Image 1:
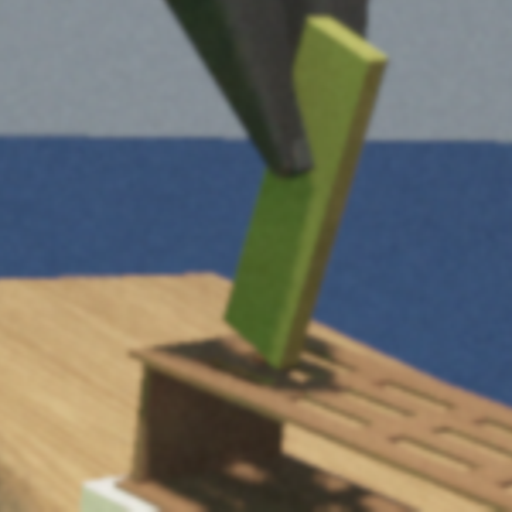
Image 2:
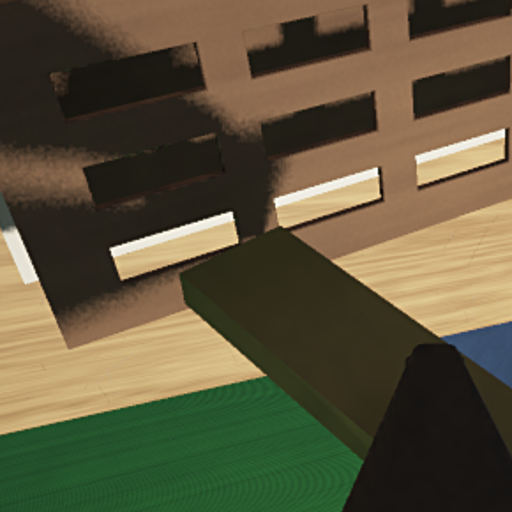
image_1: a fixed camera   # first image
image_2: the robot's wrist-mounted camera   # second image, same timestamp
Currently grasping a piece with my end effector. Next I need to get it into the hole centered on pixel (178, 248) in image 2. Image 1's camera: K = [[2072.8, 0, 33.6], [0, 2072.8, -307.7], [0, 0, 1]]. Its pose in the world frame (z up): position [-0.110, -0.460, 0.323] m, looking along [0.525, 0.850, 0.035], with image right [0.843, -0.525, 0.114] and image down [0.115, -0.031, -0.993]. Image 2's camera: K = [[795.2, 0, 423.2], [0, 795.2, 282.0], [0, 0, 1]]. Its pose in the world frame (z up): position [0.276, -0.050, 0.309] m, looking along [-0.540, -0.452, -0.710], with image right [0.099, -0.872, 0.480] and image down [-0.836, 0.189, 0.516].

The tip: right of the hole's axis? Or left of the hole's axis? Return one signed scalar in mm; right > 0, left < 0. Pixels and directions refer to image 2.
+6.7
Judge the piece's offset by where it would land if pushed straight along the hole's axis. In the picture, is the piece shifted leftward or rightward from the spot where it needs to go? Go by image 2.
It's shifted rightward.
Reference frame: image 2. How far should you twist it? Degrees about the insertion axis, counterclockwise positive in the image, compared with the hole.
+3
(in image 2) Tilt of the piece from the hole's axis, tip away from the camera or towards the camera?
Towards
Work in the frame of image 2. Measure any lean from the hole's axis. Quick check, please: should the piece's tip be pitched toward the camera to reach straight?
No
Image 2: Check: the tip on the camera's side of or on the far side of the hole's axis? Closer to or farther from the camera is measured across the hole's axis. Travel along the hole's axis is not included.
Far side
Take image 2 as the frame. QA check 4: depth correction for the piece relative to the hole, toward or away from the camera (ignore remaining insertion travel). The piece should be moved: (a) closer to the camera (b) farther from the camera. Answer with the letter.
a
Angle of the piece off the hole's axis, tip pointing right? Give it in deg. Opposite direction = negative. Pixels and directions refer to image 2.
-15
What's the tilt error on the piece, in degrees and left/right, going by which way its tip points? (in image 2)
15° left
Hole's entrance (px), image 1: (234, 371)
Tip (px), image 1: (259, 343)
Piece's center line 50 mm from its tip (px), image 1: (315, 149)
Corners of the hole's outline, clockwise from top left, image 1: (190, 359), (213, 356), (279, 383), (257, 386)
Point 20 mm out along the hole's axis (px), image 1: (244, 285)
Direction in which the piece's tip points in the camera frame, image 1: [-0.23, 0.95, 0.23]
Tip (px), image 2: (233, 262)
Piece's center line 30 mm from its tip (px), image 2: (349, 354)
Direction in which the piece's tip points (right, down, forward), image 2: [-0.71, -0.47, 0.53]
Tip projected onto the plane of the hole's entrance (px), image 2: (218, 238)
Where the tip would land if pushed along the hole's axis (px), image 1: (254, 380)
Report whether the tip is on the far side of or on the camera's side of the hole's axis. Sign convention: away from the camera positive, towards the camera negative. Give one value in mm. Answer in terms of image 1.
-5.0
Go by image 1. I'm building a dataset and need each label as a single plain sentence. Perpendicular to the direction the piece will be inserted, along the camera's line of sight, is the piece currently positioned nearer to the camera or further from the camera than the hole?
It is positioned nearer to the camera.
